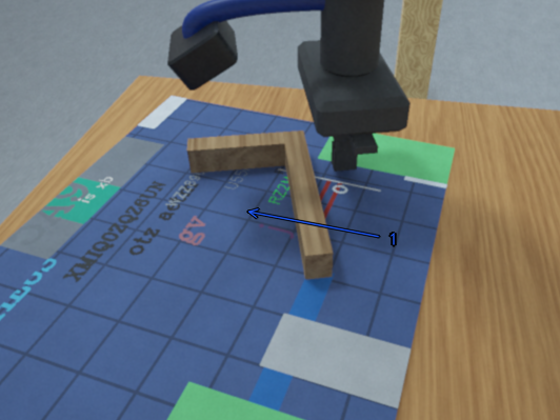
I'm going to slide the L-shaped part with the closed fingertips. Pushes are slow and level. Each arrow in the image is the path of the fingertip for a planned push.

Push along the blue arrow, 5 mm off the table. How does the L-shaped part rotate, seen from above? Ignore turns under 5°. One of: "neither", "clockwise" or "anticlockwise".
clockwise
